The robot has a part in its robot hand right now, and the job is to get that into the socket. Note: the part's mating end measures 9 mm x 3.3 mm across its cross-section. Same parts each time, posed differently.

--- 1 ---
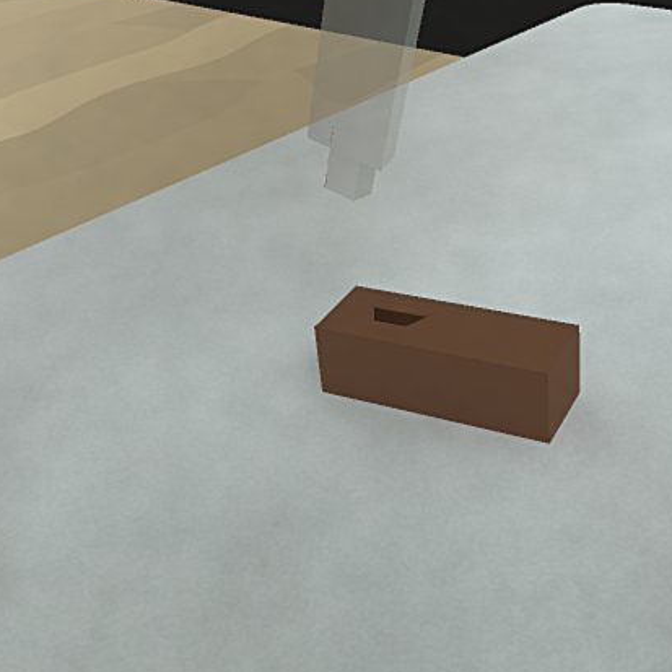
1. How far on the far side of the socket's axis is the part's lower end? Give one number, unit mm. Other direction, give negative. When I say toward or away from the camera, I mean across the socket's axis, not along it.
4

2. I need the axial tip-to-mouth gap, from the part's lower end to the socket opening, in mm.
24

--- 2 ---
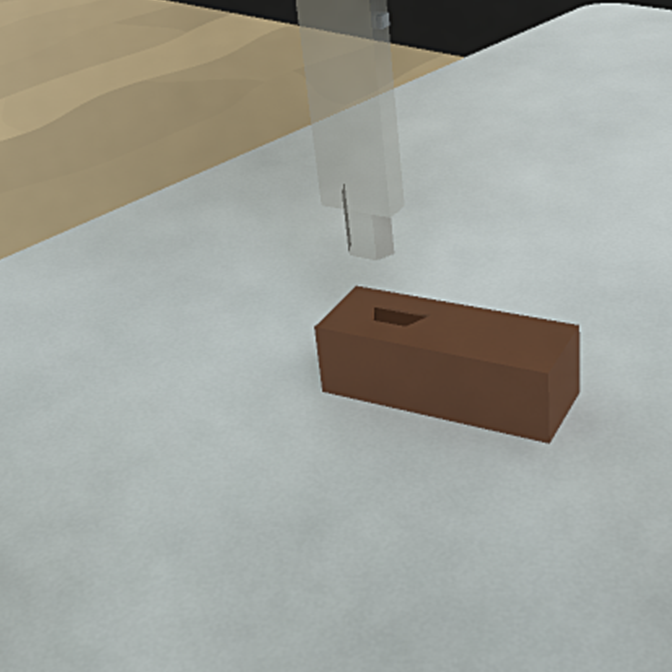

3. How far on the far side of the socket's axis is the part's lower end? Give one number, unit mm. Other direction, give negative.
3

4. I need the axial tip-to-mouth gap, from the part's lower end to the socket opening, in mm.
11

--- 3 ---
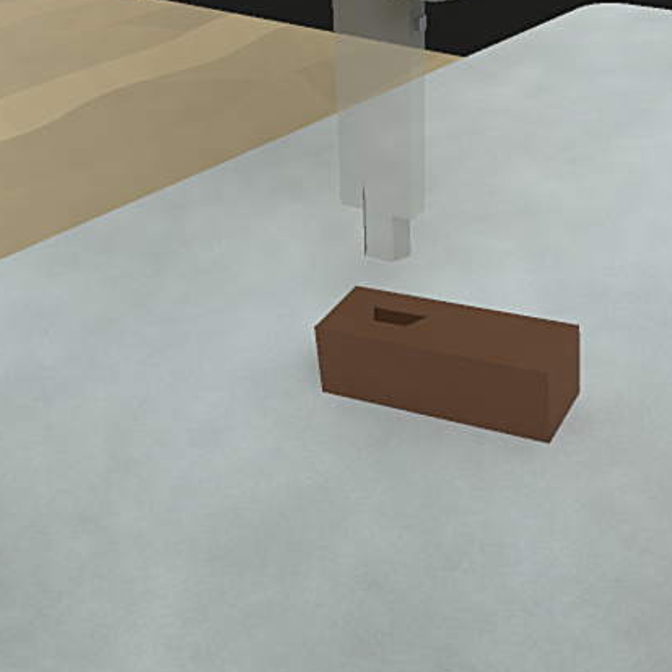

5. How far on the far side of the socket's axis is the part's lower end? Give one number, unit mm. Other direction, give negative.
4

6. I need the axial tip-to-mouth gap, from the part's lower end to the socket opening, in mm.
11

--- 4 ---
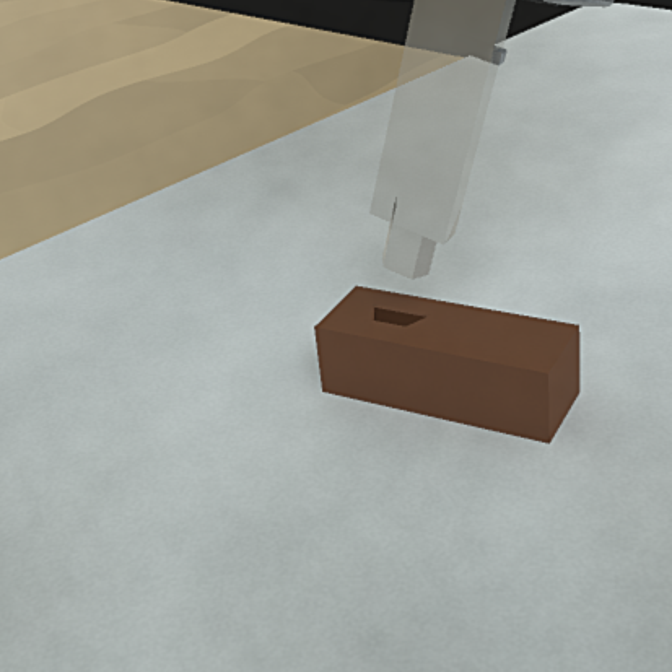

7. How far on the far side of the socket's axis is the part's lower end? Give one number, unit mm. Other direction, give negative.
-1

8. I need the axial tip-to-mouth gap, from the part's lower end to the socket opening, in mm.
10
